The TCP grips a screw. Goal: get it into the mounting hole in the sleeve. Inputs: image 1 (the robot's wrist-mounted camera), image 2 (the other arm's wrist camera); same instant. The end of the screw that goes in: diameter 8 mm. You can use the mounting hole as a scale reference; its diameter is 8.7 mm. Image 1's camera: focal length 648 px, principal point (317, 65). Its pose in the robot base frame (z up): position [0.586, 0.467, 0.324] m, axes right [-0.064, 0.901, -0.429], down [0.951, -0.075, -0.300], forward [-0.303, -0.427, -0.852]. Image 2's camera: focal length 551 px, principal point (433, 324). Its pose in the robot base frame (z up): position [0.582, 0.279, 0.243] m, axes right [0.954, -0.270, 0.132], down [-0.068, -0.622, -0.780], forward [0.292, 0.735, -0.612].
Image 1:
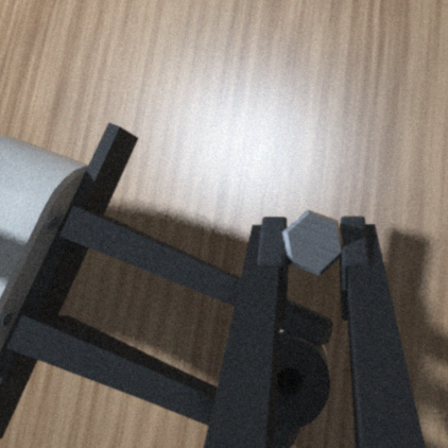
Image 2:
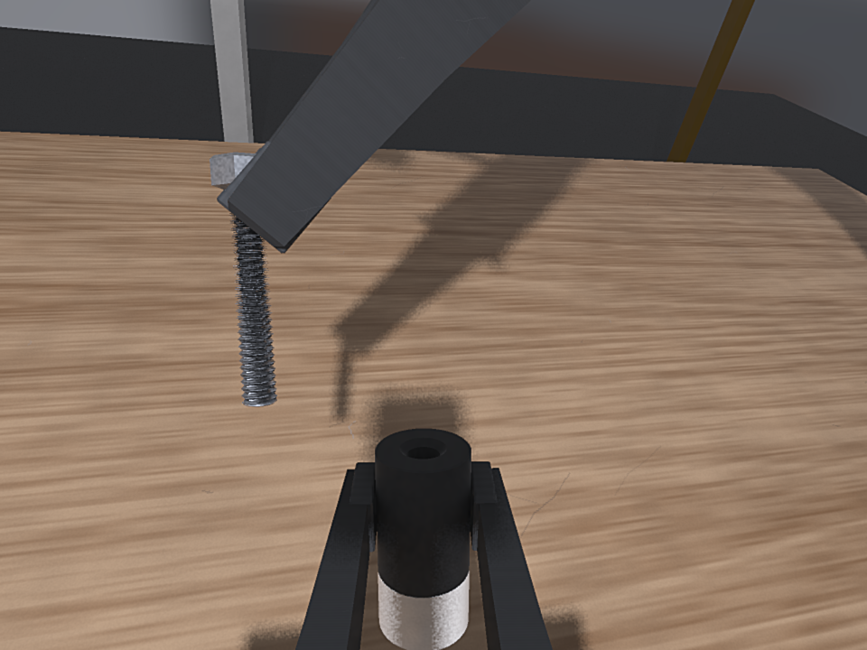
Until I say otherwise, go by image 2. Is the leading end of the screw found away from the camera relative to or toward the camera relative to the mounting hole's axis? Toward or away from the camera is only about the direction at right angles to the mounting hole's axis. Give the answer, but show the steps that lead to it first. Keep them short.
Tip at (260, 403), mounting hole at (423, 447)
Gap along the axis ≈ 17.7 mm
Pushed straight in, it lands at (265, 471)
Its miss has a component of 11.7 px toward the camera
Scale that way ≈ 1.86 px/mm
Offset = 11.7 / 1.86 = 6.3 mm
Final answer: toward
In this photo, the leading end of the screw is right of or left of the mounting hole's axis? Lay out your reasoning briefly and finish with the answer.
Tip at (260, 403), mounting hole at (423, 447)
Gap along the axis ≈ 17.7 mm
Pushed straight in, it lands at (265, 471)
Its miss has a component of 158.4 px left
Scale that way ≈ 4.03 px/mm
Offset = 158.4 / 4.03 = 39.3 mm
Final answer: left
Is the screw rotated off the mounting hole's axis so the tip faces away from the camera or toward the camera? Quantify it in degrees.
toward, 7°
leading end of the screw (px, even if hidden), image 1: (293, 247)
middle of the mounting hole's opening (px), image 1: (288, 383)
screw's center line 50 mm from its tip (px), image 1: (311, 242)
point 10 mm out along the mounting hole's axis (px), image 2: (423, 412)
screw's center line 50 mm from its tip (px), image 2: (245, 183)
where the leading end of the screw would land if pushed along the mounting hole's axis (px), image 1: (295, 249)
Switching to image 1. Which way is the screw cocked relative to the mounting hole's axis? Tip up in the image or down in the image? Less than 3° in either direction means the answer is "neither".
neither
